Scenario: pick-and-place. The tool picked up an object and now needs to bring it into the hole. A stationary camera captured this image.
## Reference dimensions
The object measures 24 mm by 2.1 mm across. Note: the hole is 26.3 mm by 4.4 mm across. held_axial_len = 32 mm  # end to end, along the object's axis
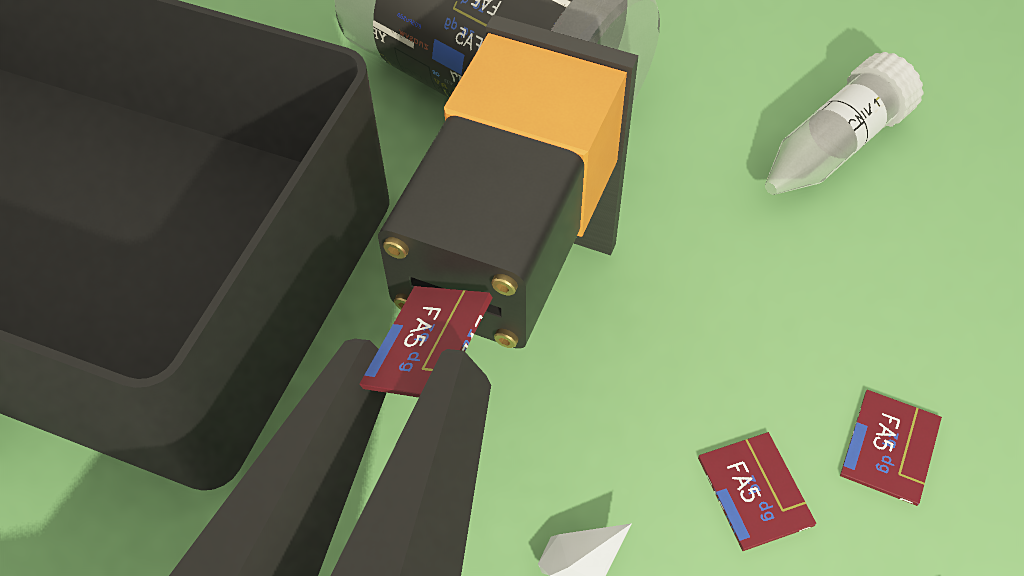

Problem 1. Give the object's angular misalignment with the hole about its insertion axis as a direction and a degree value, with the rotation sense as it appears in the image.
anticlockwise 24 deg

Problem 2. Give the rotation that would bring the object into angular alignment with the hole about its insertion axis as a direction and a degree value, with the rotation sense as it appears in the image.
clockwise 24 deg

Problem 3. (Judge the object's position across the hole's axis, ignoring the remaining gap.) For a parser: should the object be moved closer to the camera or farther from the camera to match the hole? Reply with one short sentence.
It should be moved farther from the camera.

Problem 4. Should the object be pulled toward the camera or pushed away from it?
pushed

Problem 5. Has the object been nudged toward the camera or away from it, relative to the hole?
Toward it
